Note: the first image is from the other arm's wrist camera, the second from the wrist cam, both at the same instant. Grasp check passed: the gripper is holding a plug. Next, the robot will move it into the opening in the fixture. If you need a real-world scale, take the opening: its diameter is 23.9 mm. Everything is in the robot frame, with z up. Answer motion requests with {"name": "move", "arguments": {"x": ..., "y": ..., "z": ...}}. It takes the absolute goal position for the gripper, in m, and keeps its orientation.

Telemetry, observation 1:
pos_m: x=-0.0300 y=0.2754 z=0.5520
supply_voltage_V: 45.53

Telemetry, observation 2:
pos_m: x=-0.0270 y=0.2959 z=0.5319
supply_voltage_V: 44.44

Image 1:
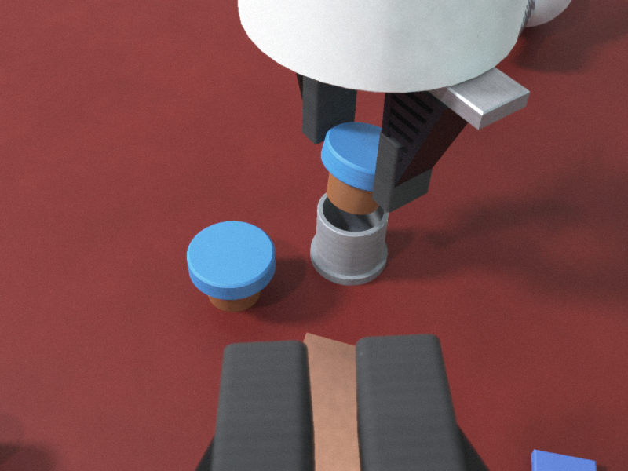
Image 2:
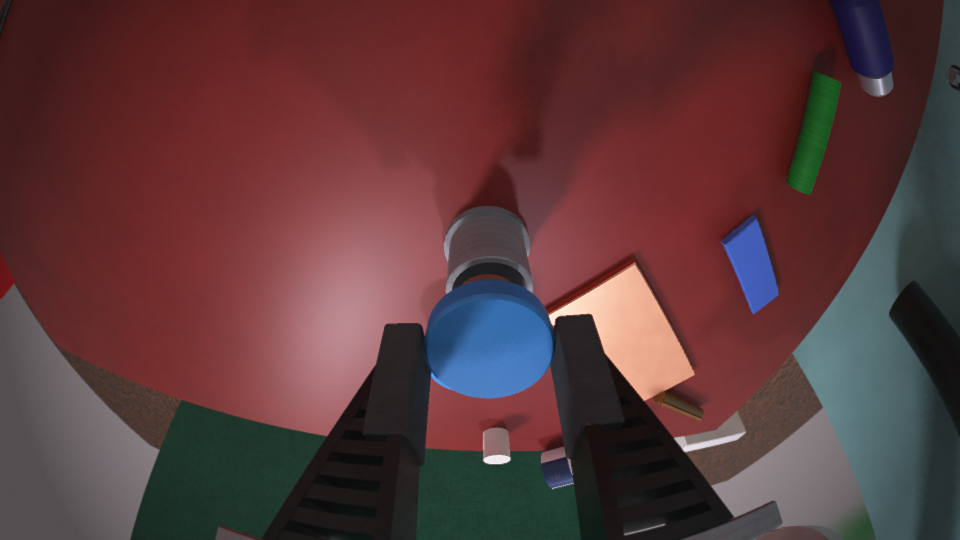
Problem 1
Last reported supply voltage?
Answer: 44.44 V

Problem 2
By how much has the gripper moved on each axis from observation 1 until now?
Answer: x=0.0030 y=0.0205 z=-0.0201

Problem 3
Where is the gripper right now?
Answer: x=-0.0270 y=0.2959 z=0.5319

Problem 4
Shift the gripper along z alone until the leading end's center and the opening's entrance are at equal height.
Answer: {"name": "move", "arguments": {"x": -0.0270, "y": 0.2959, "z": 0.5260}}
